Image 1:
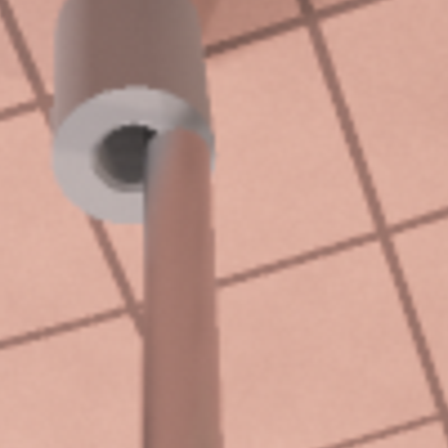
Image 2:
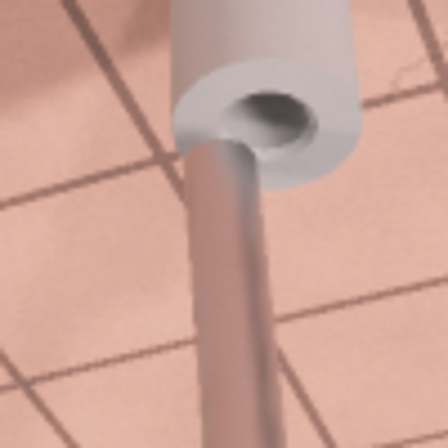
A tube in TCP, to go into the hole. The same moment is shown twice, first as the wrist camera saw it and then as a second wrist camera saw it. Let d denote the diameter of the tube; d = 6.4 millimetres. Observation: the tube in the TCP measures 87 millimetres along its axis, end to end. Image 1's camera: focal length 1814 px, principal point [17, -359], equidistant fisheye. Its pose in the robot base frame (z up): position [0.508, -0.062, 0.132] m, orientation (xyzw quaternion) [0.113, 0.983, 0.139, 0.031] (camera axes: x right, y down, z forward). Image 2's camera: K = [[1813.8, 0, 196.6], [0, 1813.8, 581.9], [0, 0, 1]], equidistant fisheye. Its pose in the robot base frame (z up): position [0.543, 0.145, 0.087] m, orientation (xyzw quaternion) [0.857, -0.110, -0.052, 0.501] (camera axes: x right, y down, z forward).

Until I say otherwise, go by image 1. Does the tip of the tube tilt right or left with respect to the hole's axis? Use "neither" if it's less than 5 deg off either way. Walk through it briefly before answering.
Tip at [177, 156]
30 mm back along its center line: [180, 346]
If it were straight, that would be at [194, 346]
The difference has a component of 13.4 px left
At about 12.09 px/mm, that's 13.4 / 12.09 = 1.1 mm
Its back end leans asin(1.1 / 30) = 2° that way, so its tip points right
Final answer: neither

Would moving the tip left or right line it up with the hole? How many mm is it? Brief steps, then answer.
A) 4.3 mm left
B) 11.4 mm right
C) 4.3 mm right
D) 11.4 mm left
Tip at [177, 156], hole at [133, 158]
Gap along the axis ≈ 2.5 mm
Pushed straight in, it lands at [176, 142]
Its miss has a component of 43.2 px right
Scale that way ≈ 10.16 px/mm
Offset = 43.2 / 10.16 = 4.3 mm
Final answer: A

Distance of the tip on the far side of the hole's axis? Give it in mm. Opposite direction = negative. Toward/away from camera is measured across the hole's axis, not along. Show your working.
Image 1: tip at [177, 156], hole at [133, 158]
Image 2: tip at [219, 164], hole at [267, 127]
Let g be the gap along the axis, d the offset away from image 1's camera, and s the offset to the right in image 1
s ≈ 4.3 mm
In image 1 it looks 0.1 mm out along the axis: 0.54 g + 0.84 d - 0.02 s = 0.1
In image 2 it looks 2.9 mm out along the axis: 0.72 g - 0.69 d + 0.02 s = 2.9
Solving: g = 2.5 mm, d = -1.4 mm
Final answer: -1.4
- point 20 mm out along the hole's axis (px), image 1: [139, 276]
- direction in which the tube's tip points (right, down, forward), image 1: [0.07, -0.28, 0.96]
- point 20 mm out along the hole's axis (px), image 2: [278, 311]
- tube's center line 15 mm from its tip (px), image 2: [232, 302]
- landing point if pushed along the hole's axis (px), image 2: [219, 142]
